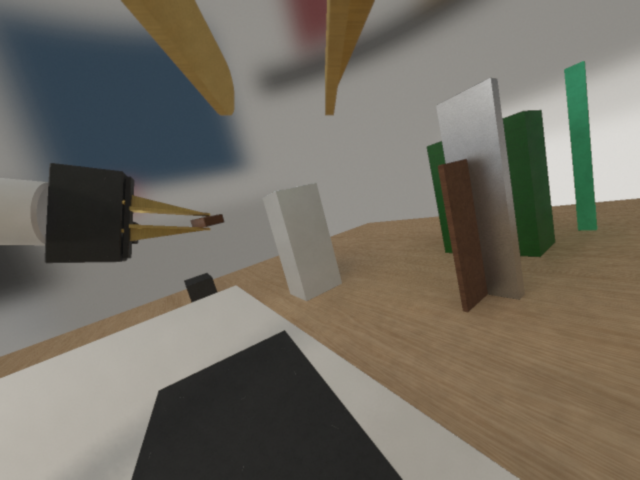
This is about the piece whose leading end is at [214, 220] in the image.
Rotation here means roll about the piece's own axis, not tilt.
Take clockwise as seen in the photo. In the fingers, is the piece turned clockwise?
no
